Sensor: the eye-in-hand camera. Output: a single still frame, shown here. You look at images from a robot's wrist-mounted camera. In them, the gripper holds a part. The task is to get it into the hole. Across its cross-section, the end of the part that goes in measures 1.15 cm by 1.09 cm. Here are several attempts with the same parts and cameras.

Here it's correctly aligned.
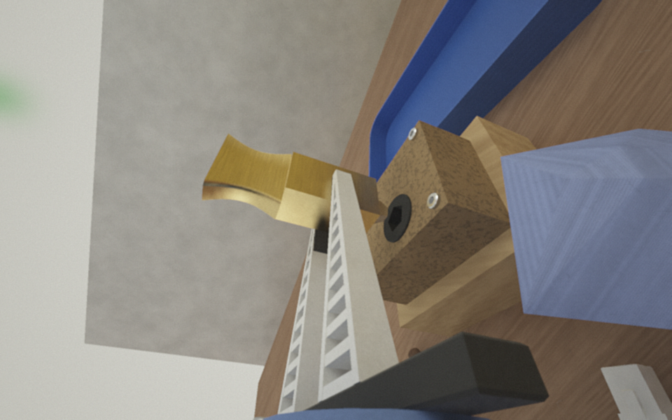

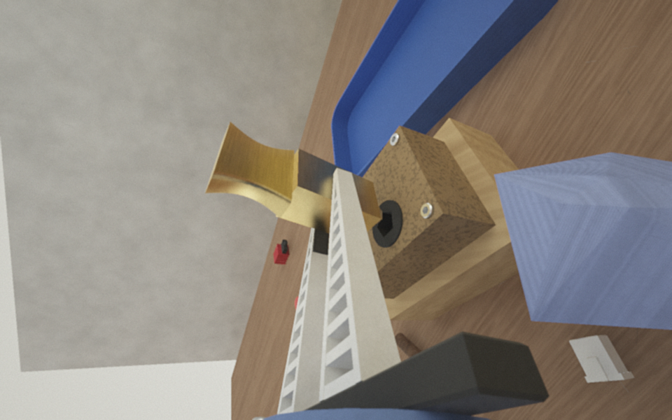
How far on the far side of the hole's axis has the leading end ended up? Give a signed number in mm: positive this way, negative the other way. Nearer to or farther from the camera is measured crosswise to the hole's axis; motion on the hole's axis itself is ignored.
0
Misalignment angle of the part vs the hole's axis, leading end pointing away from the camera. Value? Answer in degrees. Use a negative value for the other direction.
2
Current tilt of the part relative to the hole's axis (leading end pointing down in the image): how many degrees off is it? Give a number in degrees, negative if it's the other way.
9
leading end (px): (378, 217)
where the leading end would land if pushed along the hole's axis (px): (385, 218)
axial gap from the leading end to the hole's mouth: 4 mm

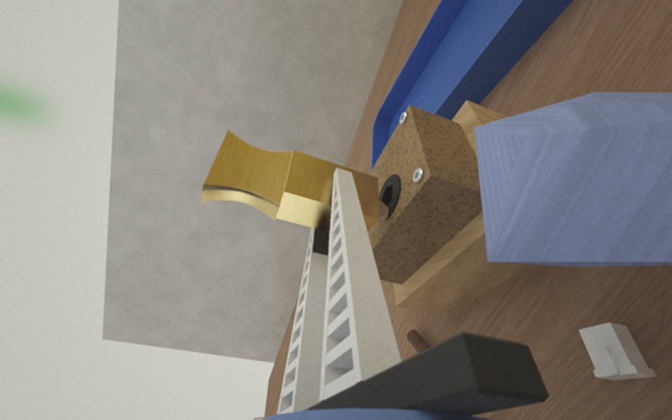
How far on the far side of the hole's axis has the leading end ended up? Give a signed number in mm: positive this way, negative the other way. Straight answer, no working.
-9
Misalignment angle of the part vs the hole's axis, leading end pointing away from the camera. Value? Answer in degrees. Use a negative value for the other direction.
2
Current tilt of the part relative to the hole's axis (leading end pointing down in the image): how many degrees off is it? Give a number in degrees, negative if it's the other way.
1
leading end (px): (385, 213)
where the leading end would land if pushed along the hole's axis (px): (389, 214)
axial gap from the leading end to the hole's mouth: 2 mm

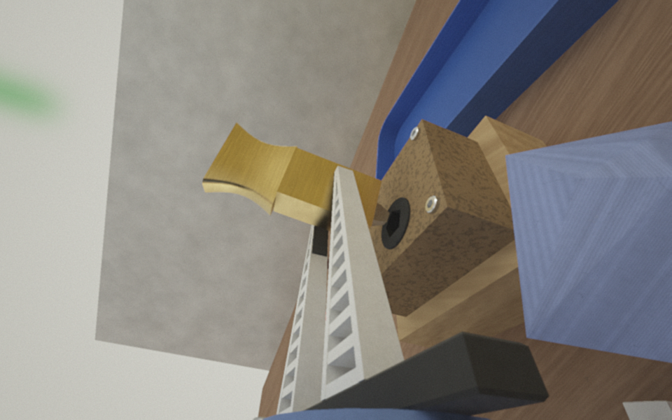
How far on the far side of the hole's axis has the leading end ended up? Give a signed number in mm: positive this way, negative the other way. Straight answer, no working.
4
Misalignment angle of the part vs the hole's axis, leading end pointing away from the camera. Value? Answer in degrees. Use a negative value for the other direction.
-5
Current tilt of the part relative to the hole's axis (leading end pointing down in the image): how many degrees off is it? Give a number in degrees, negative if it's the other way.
3
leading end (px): (386, 217)
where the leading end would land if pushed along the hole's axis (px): (390, 219)
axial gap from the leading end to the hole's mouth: 2 mm

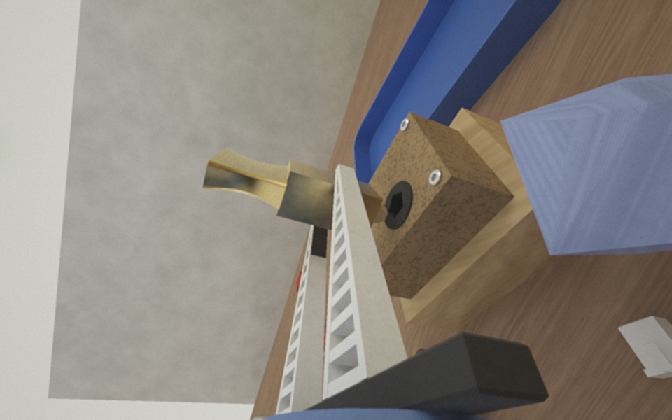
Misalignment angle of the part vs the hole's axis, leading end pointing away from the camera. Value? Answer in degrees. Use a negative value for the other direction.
-2
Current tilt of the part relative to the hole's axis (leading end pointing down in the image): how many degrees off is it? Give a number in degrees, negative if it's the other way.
2
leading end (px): (384, 215)
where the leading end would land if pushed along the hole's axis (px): (392, 217)
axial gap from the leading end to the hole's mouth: 5 mm

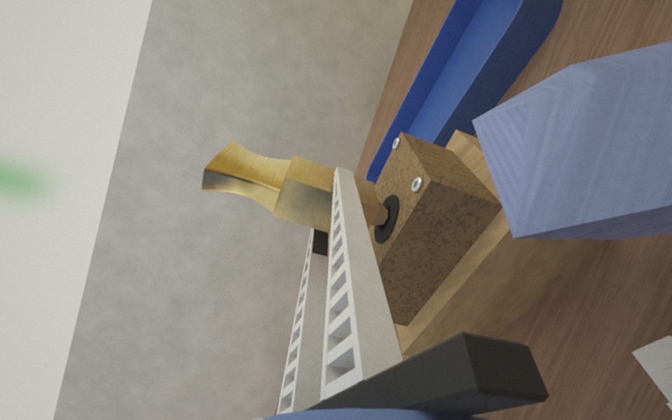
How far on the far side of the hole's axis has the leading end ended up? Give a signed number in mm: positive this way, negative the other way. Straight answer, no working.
0
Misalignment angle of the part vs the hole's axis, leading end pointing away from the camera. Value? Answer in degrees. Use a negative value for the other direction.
0
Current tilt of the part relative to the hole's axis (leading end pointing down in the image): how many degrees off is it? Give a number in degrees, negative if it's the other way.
0
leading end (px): (384, 217)
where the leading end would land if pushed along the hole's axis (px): (385, 217)
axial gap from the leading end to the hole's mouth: 0 mm

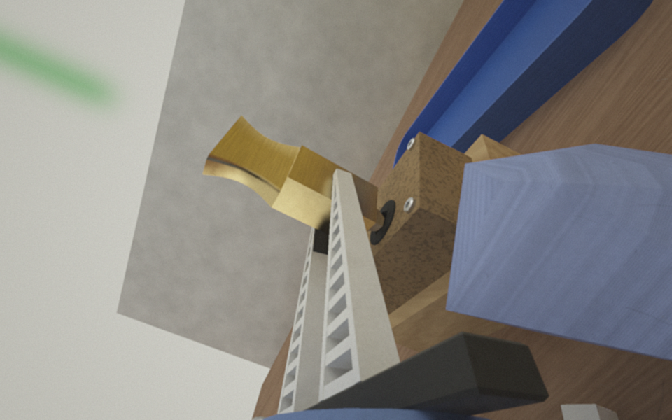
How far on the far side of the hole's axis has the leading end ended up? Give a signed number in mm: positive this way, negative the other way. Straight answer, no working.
-4
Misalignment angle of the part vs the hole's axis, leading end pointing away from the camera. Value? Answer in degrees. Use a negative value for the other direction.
8
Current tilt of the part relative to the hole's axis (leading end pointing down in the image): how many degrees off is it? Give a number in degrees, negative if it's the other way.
3
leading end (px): (380, 223)
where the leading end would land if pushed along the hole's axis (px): (382, 224)
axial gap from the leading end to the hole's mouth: 1 mm

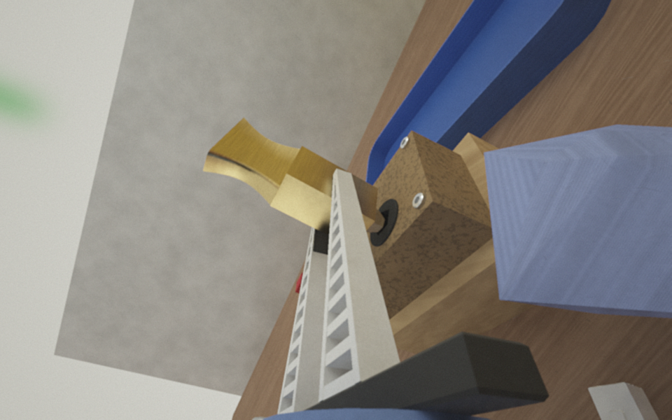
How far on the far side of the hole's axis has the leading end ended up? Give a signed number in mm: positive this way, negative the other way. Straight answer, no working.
-1
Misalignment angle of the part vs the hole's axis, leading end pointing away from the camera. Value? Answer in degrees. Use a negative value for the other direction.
-2
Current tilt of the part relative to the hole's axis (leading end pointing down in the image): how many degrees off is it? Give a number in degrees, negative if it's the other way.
6
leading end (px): (380, 225)
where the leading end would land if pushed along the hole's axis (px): (381, 225)
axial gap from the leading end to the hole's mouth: 0 mm
